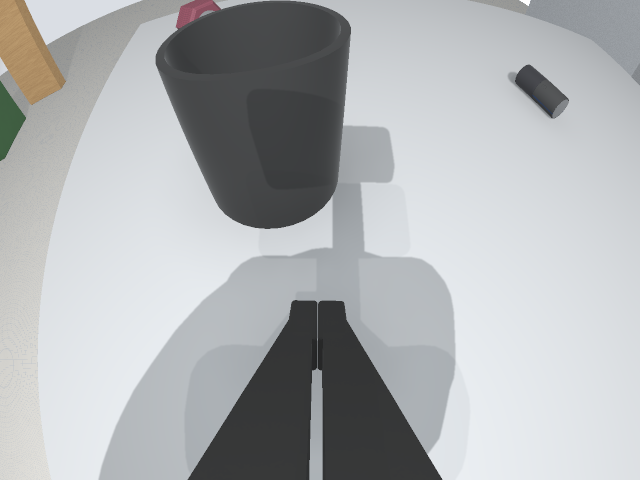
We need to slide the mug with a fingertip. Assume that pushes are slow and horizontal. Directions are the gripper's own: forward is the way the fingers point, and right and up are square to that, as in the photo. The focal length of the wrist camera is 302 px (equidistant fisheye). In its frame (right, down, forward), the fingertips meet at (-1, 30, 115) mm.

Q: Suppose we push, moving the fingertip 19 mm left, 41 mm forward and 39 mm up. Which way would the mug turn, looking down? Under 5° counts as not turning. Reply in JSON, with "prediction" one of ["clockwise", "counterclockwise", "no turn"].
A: {"prediction": "no turn"}

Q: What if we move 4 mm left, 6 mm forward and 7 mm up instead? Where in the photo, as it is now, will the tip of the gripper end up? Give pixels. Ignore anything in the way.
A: (308, 293)
